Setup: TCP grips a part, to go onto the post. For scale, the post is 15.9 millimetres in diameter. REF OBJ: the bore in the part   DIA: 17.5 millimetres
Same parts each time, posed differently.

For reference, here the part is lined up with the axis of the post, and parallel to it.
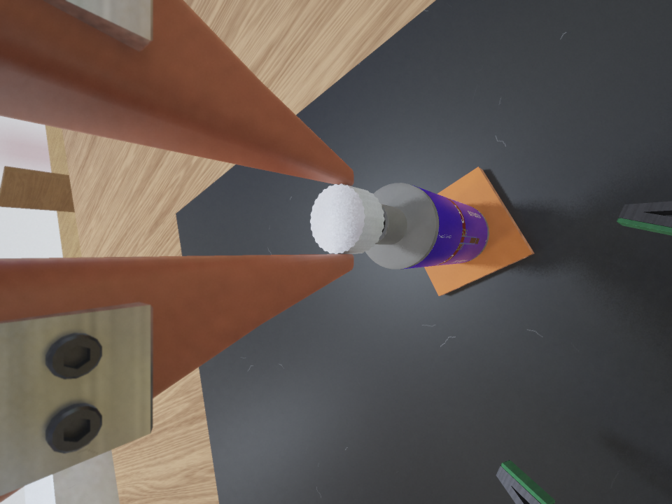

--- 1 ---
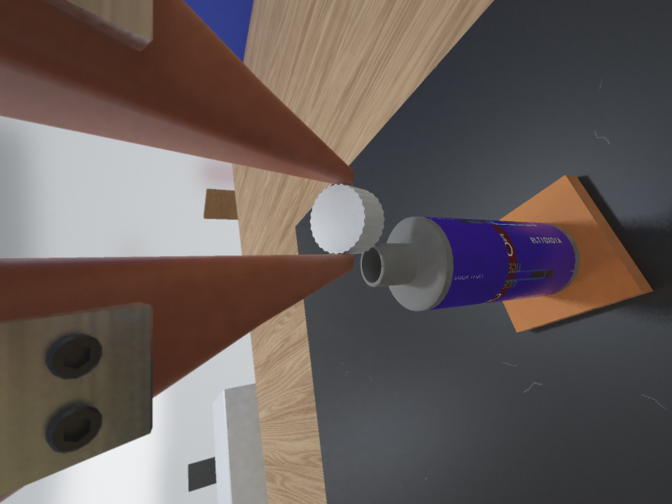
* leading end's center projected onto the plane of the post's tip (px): (370, 222)
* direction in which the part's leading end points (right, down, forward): [0.62, 0.00, 0.78]

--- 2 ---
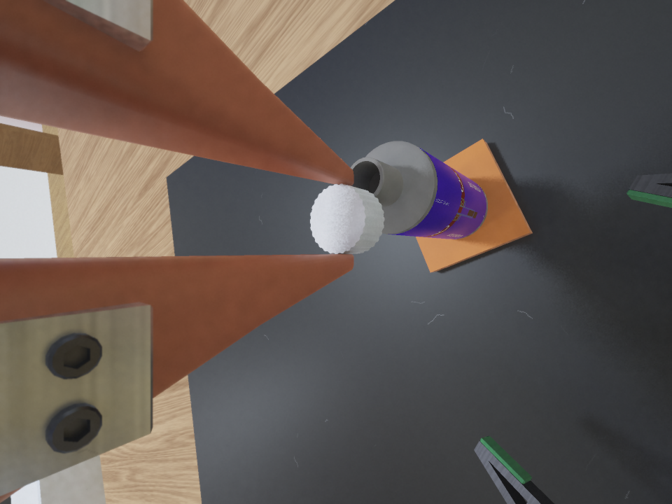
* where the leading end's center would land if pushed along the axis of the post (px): (356, 221)
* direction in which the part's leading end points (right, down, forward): [0.61, 0.00, 0.79]

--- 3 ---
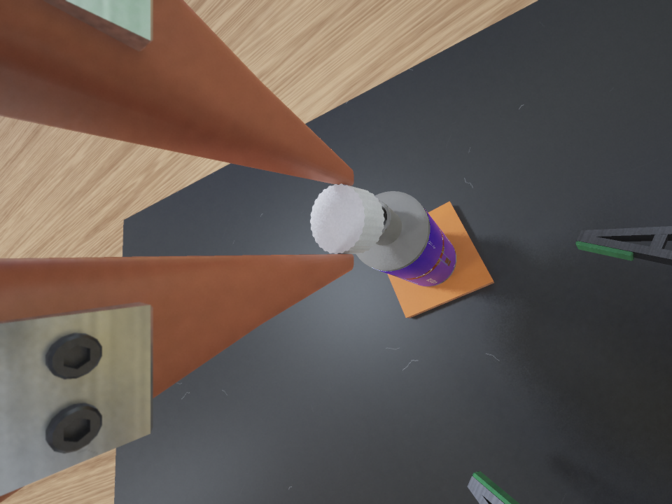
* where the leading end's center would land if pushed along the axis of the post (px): (371, 231)
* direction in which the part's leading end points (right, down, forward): [0.62, 0.00, 0.78]

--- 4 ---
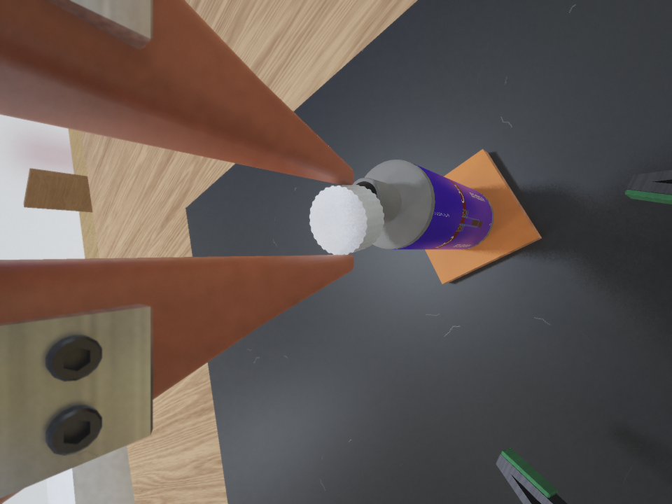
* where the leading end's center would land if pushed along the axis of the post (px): (362, 218)
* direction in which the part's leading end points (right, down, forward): [0.56, -0.18, 0.81]

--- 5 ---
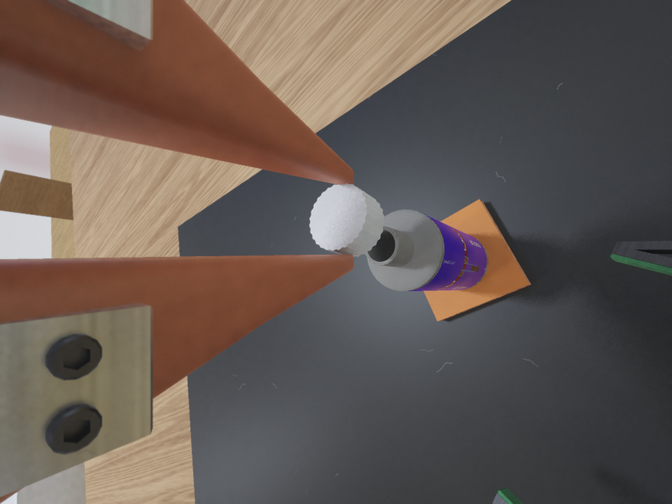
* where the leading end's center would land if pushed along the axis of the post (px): (381, 232)
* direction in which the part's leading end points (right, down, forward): [0.58, 0.20, 0.79]
